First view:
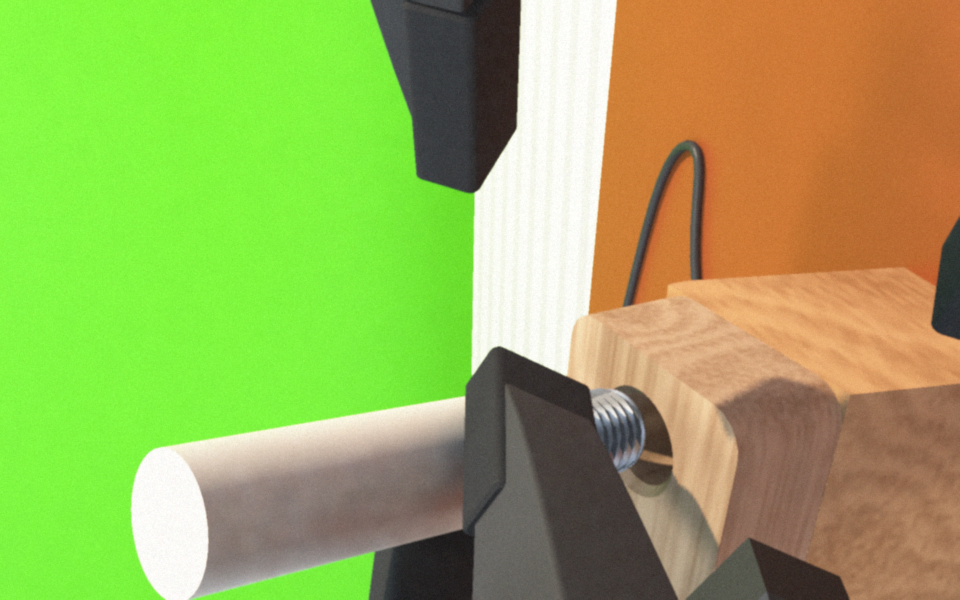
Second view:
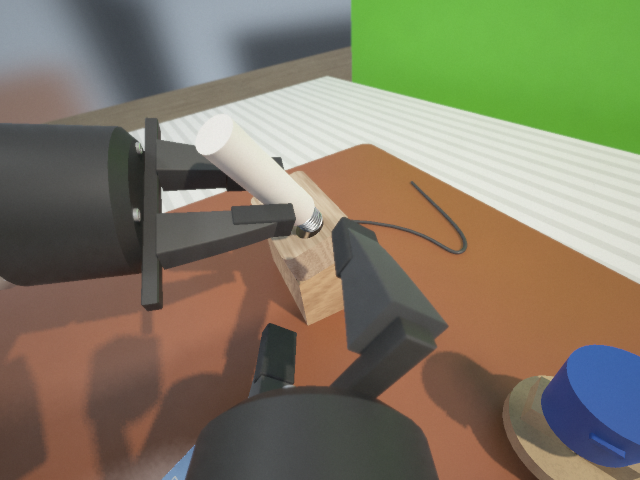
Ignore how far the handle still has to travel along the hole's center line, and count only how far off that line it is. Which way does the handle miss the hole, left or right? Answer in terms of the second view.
right
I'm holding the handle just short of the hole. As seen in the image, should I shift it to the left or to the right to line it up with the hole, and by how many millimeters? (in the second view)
To the left, 3.6 mm
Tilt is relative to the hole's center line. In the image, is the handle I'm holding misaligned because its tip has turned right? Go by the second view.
Yes
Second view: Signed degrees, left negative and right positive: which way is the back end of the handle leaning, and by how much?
-12°
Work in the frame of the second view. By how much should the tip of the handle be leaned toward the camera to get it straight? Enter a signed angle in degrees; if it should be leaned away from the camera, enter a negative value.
18°
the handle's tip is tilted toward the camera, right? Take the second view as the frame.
no
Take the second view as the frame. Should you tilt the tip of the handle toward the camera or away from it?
toward
